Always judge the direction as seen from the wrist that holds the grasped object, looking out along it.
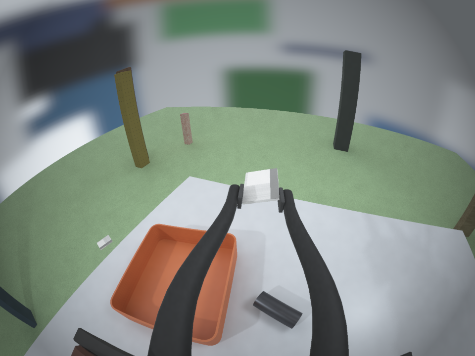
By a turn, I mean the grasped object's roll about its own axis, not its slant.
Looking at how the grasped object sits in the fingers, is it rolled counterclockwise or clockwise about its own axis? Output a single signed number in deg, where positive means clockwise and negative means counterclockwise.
-17
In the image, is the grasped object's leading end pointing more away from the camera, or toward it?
Away
